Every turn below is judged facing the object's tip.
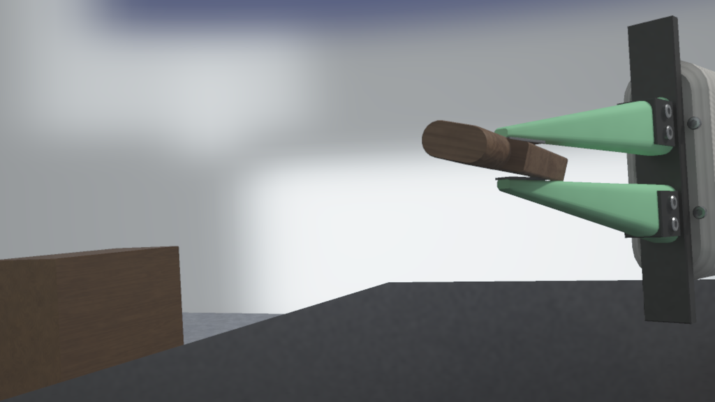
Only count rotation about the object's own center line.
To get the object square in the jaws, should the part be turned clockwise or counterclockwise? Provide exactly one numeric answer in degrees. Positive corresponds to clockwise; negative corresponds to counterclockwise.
-15
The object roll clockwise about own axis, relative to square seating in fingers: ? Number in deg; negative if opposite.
15
